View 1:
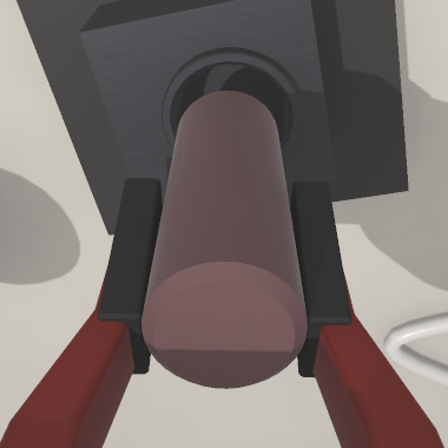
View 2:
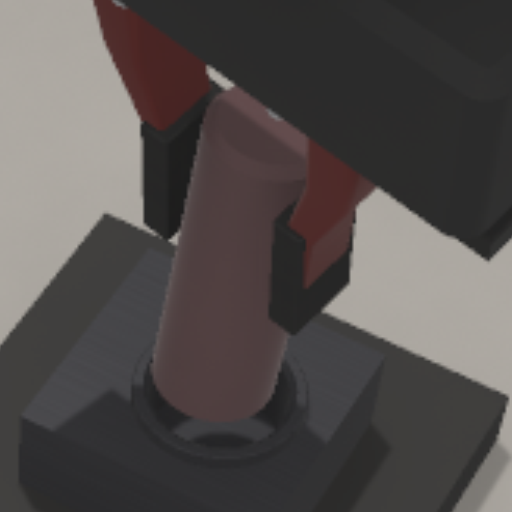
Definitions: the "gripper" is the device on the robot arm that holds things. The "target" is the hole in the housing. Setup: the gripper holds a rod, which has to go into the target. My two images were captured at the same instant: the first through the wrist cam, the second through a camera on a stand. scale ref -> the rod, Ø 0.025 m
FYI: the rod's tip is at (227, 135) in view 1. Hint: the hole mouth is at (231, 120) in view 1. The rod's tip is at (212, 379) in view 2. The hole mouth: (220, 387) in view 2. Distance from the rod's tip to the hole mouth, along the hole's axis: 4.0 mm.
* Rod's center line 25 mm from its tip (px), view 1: (226, 183)
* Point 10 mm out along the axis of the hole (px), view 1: (229, 138)
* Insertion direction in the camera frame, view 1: [0.05, -0.54, 0.84]
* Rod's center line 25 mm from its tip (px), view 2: (232, 297)
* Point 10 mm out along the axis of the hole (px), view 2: (224, 356)
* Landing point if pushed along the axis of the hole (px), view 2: (210, 392)
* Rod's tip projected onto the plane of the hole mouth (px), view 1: (228, 127)
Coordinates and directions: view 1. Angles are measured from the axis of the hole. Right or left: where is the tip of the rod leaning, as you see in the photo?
left
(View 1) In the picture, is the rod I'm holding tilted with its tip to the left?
Yes
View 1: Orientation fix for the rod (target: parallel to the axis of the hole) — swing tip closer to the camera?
Yes
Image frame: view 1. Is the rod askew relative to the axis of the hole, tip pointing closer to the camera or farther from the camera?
Farther
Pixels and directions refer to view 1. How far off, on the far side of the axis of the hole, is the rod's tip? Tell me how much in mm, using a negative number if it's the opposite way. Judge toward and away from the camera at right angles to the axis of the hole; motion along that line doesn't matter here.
2.2
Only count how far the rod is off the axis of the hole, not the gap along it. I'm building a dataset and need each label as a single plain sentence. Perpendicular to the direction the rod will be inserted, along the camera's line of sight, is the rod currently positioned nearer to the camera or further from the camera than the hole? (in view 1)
It is positioned further from the camera.
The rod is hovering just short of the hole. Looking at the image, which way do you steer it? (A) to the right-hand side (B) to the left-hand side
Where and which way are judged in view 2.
A
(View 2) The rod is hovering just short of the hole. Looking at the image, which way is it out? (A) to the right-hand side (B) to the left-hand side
B
